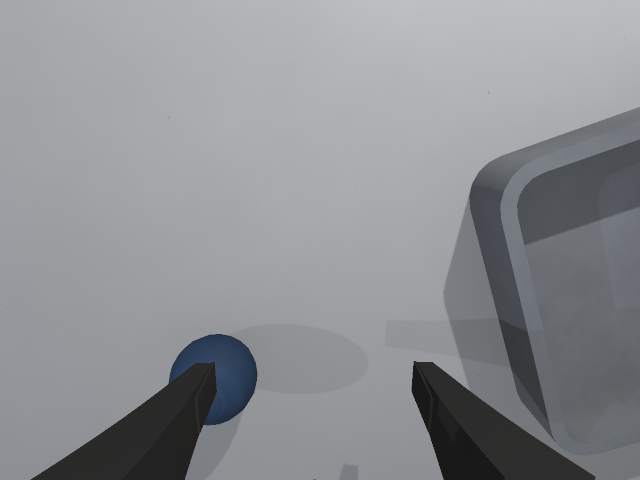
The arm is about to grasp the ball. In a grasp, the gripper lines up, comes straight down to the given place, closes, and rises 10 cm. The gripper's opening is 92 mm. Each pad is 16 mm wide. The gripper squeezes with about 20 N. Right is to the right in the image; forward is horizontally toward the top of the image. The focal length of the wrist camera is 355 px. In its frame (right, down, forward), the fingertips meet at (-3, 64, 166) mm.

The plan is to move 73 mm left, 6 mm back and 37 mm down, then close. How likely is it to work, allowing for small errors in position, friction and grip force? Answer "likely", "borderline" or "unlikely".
borderline

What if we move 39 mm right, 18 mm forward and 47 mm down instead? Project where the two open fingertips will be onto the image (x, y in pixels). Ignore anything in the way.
(302, 300) and (459, 300)

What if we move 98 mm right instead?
(424, 375) and (617, 374)

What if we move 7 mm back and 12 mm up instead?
(209, 406) and (418, 405)

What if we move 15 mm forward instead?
(213, 348) and (414, 347)
